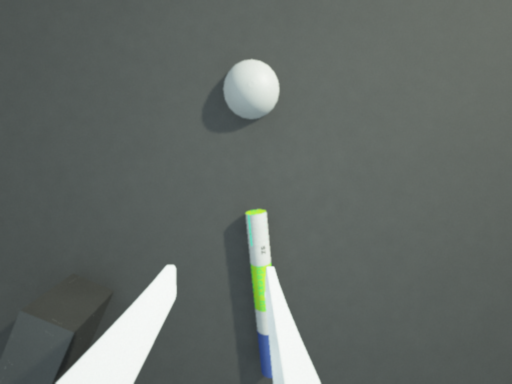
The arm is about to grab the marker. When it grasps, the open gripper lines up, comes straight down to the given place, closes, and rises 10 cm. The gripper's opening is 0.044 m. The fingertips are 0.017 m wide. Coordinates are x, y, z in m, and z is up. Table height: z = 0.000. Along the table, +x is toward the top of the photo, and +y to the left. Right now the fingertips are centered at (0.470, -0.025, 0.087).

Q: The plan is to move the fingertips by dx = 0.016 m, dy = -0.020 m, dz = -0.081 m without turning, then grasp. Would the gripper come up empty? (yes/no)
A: no

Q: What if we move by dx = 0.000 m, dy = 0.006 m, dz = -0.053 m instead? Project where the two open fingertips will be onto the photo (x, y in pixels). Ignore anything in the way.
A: (187, 242) and (251, 243)

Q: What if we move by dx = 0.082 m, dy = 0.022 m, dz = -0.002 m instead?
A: (118, 106) and (217, 109)
